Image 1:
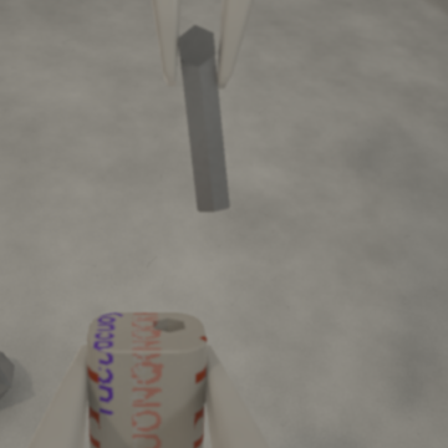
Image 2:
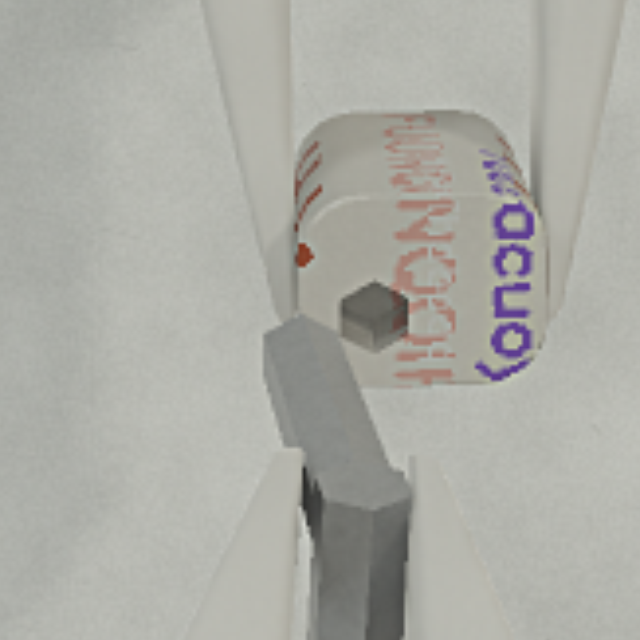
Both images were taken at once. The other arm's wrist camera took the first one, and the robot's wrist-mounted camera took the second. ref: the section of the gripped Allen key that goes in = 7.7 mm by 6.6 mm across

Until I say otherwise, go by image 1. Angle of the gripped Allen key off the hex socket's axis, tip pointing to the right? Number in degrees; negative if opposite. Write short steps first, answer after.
Tip at (213, 208)
30 mm back along its center line: (197, 59)
If it were straight, that would be at (218, 57)
The difference has a component of 20.8 px to the left
At about 5.18 px/mm, that's 20.8 / 5.18 = 4.0 mm
Its tail end leans asin(4.0 / 30) = 8° that way, so its tip points to the right
=> +8

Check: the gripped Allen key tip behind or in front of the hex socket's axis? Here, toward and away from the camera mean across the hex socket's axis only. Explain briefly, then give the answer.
Image 1: tip at (213, 208), hex socket at (168, 325)
Image 2: tip at (299, 350), hex socket at (374, 317)
Let g be the gap along the axis, d the offset away from image 1's camera, and s the offset to the right in image 1
s ≈ 9.1 mm
In image 1 it looks 23.9 mm out along the axis: 0.92 g + 0.4 d - 0.01 s = 23.9
In image 2 it looks 2.1 mm out along the axis: 0.39 g + 0.9 d - 0.19 s = 2.1
Solving: g = 29.9 mm, d = -8.7 mm
=> In front

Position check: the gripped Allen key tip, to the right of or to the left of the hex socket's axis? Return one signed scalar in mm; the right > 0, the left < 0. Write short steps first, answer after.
Tip at (213, 208), hex socket at (168, 325)
Gap along the axis ≈ 30.0 mm
Pushed straight in, it lands at (208, 342)
Its miss has a component of 40.2 px to the right
Scale that way ≈ 4.42 px/mm
Offset = 40.2 / 4.42 = 9.1 mm
=> +9.1
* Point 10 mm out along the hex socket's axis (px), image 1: (169, 284)
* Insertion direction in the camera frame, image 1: [0.00, 0.97, 0.26]
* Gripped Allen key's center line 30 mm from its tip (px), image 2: (356, 516)
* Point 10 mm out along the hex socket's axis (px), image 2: (379, 355)
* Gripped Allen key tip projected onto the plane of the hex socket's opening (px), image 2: (295, 236)
